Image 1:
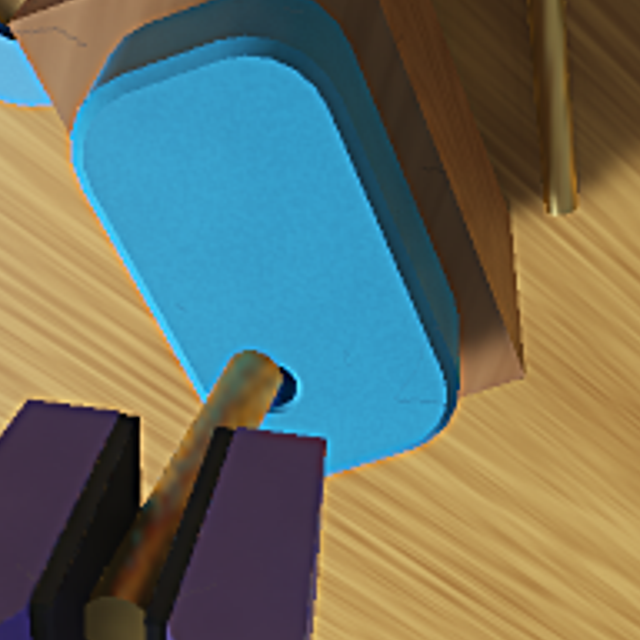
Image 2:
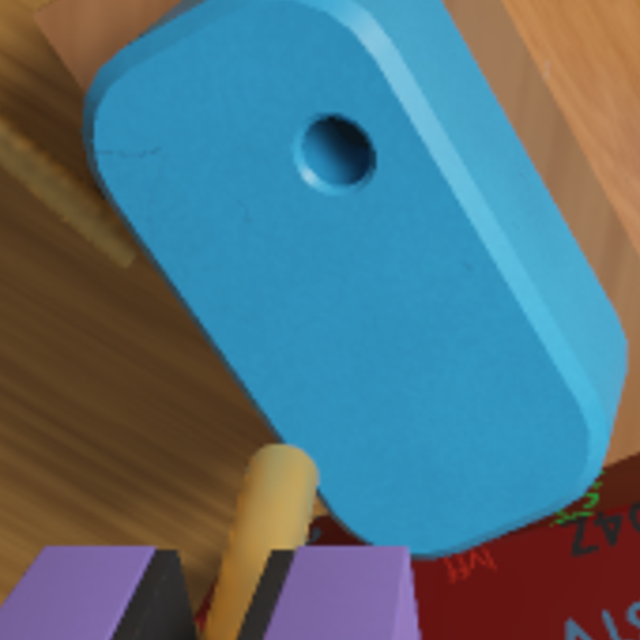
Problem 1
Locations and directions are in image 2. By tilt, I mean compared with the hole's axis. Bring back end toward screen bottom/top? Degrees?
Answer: Toward screen top, 3°
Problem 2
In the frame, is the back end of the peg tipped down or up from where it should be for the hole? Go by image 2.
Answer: down
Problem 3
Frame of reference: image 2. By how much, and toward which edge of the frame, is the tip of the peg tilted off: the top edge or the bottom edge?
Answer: 3° toward the top edge
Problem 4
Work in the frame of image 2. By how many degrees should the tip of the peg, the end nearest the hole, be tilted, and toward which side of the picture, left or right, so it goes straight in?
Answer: 8° to the right
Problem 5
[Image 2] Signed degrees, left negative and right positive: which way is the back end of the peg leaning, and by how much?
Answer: +8°
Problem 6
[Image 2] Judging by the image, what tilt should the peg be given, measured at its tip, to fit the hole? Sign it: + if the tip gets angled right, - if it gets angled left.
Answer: 8°
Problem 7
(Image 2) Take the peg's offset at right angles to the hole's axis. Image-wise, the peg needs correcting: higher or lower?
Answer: Higher
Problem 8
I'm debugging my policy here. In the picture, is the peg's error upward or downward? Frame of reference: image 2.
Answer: Downward
